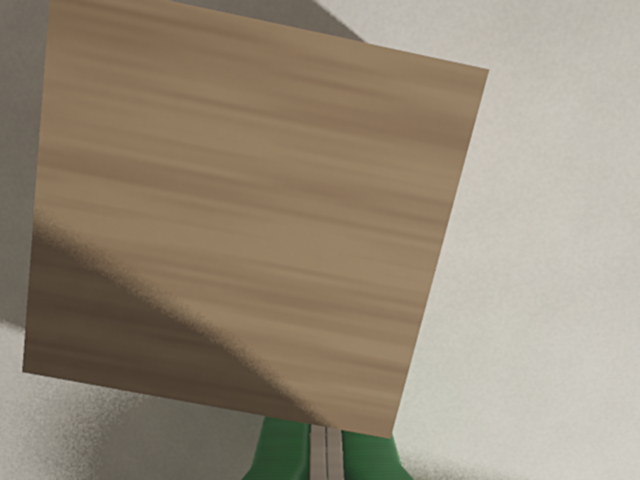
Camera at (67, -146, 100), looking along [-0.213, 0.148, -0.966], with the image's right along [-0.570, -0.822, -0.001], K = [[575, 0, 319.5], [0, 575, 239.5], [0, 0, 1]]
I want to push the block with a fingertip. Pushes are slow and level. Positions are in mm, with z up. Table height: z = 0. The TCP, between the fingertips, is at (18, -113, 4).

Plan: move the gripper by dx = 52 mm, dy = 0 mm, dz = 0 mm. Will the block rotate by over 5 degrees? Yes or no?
Yes
